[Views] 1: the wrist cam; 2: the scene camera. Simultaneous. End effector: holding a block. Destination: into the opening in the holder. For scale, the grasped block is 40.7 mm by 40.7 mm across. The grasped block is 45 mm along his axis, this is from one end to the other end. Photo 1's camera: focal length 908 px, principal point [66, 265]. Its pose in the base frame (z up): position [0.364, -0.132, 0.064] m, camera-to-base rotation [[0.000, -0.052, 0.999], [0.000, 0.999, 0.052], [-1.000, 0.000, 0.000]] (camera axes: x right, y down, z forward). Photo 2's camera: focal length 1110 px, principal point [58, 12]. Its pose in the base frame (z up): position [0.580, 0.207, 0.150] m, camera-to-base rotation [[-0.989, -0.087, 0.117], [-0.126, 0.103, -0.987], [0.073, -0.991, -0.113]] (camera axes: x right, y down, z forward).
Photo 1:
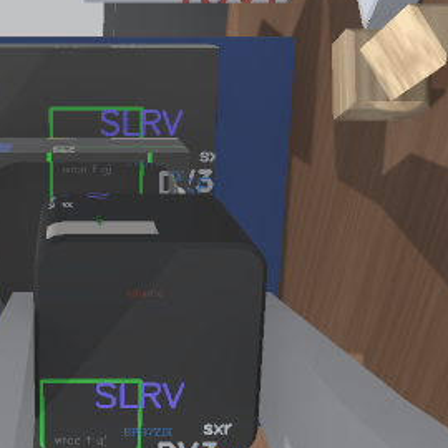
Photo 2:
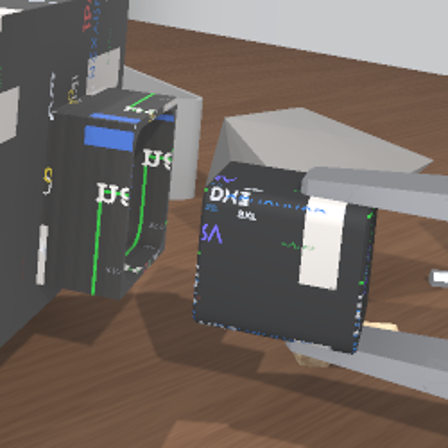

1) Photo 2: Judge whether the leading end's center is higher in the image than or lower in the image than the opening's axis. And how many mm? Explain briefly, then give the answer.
Leading end at [211, 238], opening at [150, 192]
Gap along the axis ≈ 20.0 mm
Pushed straight in, it lands at [147, 226]
Its miss has a component of 34.5 px down in the image
Scale that way ≈ 3.34 px/mm
Offset = 34.5 / 3.34 = 10.3 mm
So: 10.3 mm lower

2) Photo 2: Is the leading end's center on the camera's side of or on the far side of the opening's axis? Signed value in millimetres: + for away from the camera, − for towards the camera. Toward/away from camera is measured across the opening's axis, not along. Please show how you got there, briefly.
Photo 2: leading end at [211, 238], opening at [150, 192]
Photo 1: leading end at [131, 281], opening at [82, 255]
Let g be the gap along the axis, d the offset away from photo 2's camera, and s the offset downward in photo 2
s ≈ 10.3 mm
In photo 2 it looks 19.9 mm out along the axis: 0.97 g + 0.23 d = 19.9
In photo 1 it looks 6.6 mm out along the axis: 0.26 g - 0.9 d + 0.34 s = 6.6
Solving: g = 20.0 mm, d = 2.3 mm
So: 2.3
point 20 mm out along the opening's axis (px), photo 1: [84, 278]
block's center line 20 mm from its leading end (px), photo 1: [137, 309]
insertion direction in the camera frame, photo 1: [0.00, -0.27, 0.96]
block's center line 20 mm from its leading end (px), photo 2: [279, 249]
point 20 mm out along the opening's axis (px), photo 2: [215, 202]
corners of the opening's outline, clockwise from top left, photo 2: [135, 131], [175, 105], [163, 244], [122, 289]
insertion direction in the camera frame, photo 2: [-0.94, -0.11, 0.33]
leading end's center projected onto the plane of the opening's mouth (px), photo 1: [125, 258]

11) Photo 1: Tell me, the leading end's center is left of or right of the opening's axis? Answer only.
right

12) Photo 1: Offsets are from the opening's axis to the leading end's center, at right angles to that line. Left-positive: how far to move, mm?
10.3 mm
